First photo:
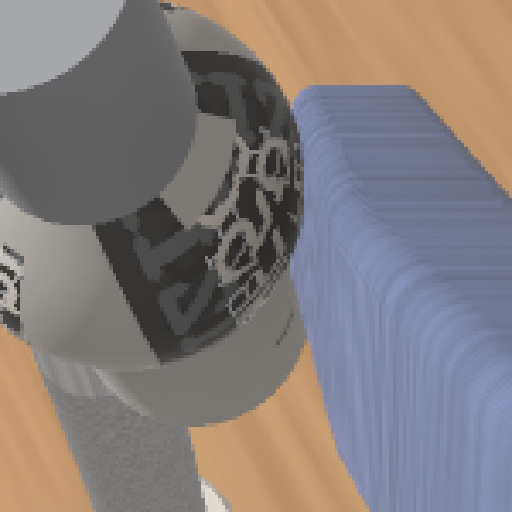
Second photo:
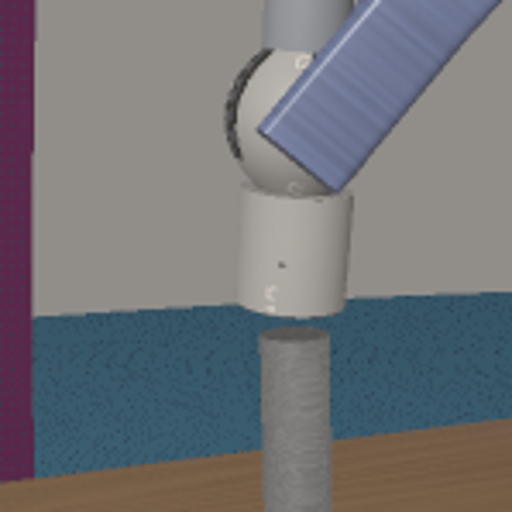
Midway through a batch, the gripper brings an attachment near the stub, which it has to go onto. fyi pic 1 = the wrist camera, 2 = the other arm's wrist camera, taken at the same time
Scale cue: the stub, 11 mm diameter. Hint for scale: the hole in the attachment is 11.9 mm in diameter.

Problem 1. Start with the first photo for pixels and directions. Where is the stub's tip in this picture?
x=97, y=330
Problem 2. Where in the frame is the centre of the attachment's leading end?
x=196, y=310
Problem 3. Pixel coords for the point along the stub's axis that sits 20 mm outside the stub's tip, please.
x=67, y=231
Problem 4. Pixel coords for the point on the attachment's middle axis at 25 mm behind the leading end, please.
x=136, y=205
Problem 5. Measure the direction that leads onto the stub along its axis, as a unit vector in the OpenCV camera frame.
[0.09, 0.56, 0.82]
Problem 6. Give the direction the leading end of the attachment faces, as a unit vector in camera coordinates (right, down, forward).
[0.19, 0.49, 0.85]
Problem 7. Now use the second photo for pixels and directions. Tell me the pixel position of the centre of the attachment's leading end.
x=289, y=302
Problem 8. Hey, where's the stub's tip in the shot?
x=294, y=333
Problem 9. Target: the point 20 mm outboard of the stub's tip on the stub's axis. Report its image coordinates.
x=292, y=207
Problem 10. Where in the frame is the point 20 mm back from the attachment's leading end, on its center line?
x=297, y=181
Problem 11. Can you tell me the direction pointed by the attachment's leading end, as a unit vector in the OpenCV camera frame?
[-0.04, 0.91, 0.42]
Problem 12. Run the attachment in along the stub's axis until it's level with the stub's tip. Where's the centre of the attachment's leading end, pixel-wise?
x=289, y=323
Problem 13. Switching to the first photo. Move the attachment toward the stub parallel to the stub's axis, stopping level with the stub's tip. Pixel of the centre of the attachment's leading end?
x=199, y=326
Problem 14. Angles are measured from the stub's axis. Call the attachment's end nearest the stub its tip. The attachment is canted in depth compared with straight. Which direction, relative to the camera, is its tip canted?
Away from the camera
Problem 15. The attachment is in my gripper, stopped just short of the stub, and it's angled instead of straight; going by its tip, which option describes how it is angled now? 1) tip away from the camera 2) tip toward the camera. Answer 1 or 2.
1
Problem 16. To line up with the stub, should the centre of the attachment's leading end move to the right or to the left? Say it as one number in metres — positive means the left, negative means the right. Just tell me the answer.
+0.0081
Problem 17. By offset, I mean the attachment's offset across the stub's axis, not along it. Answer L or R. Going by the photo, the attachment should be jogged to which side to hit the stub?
L
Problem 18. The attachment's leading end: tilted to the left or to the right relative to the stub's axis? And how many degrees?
7° right
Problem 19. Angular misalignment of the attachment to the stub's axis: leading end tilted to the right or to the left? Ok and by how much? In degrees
7° right
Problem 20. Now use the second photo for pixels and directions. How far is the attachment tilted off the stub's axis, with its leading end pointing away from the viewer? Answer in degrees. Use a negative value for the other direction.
+5
